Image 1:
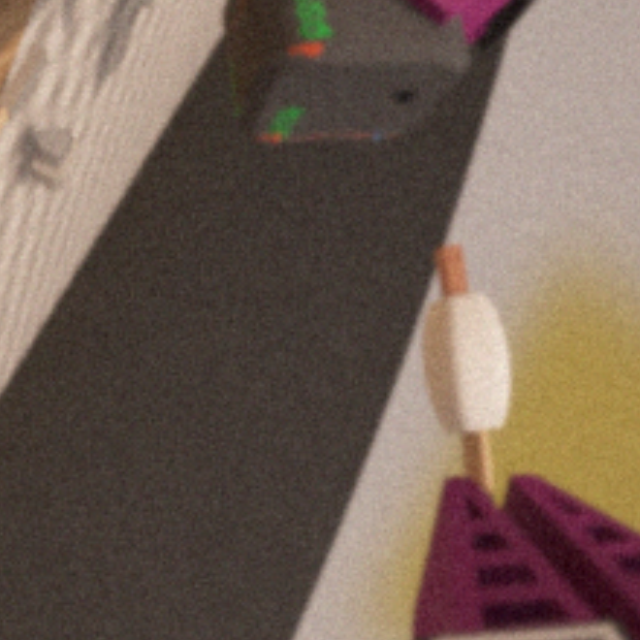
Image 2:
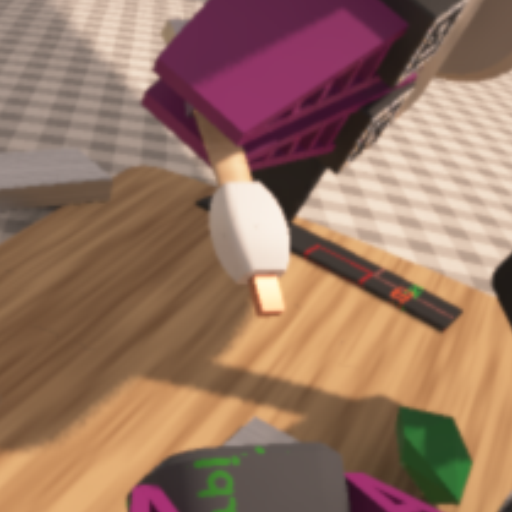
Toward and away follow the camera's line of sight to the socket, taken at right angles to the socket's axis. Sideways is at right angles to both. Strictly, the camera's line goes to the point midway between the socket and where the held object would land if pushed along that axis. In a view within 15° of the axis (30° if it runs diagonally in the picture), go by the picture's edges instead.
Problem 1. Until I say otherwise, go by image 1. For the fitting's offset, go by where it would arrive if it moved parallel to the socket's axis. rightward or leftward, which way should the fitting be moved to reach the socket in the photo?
leftward
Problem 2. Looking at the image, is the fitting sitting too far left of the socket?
No
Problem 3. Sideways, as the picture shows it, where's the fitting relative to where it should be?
Too far right
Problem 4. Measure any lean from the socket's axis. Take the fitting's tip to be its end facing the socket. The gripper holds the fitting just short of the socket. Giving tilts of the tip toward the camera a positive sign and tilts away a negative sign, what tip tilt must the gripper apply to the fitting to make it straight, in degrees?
-4.8°
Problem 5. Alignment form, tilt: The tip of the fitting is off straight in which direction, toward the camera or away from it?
The tip is off straight by 4.8° toward the camera.
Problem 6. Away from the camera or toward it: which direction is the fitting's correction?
Away from the camera.
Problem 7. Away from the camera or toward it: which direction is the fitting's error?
Toward the camera.
